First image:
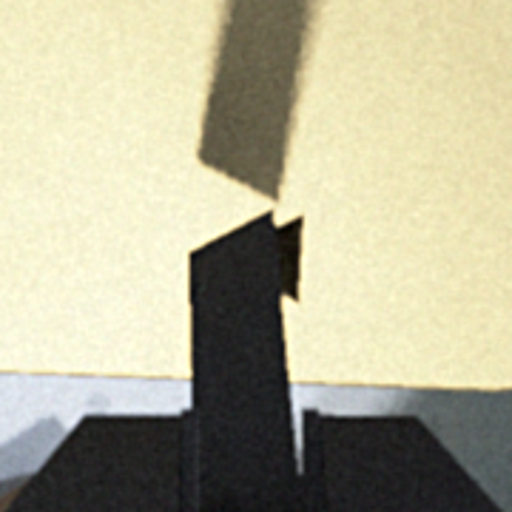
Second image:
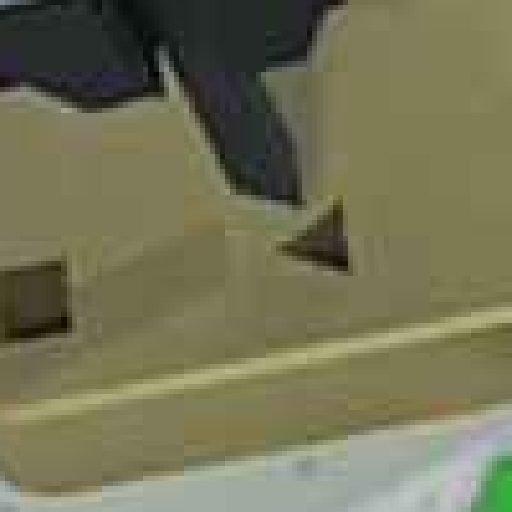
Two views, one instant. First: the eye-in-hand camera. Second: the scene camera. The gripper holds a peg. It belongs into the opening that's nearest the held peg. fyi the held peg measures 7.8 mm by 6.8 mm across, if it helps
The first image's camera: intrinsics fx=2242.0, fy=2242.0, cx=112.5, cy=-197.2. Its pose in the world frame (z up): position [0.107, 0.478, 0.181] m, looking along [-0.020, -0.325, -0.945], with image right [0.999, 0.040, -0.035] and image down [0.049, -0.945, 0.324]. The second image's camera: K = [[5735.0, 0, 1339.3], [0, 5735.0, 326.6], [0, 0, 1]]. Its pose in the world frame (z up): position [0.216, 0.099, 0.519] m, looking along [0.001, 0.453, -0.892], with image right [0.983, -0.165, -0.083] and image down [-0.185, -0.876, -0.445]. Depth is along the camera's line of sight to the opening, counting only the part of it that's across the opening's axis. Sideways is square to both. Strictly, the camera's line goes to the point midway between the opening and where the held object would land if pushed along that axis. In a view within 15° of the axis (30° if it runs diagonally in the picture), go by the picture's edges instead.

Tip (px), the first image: [244, 251]
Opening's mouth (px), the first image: [271, 258]
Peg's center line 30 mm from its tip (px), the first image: [260, 484]
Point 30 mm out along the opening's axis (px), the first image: [285, 481]
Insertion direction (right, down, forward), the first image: [0.03, -0.32, 0.95]
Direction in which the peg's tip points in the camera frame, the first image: [0.02, -0.32, 0.95]
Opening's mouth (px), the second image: [322, 242]
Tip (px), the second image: [278, 181]
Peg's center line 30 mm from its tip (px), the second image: [204, 32]
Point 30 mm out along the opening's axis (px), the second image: [247, 98]
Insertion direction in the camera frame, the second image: [0.08, 0.45, 0.89]
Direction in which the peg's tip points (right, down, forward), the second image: [0.07, 0.45, 0.89]
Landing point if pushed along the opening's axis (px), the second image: [293, 211]
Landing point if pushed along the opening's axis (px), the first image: [243, 211]

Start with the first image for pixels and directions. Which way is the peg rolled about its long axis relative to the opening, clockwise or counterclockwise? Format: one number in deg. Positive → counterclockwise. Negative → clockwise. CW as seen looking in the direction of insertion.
2.2

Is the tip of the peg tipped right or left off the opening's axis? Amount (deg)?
Left, 0.8 degrees

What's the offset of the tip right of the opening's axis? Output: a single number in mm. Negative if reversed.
-2.1

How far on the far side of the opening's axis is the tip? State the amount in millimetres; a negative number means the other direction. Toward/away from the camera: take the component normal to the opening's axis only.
-4.4

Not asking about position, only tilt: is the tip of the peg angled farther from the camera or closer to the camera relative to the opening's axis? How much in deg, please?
0.0 degrees
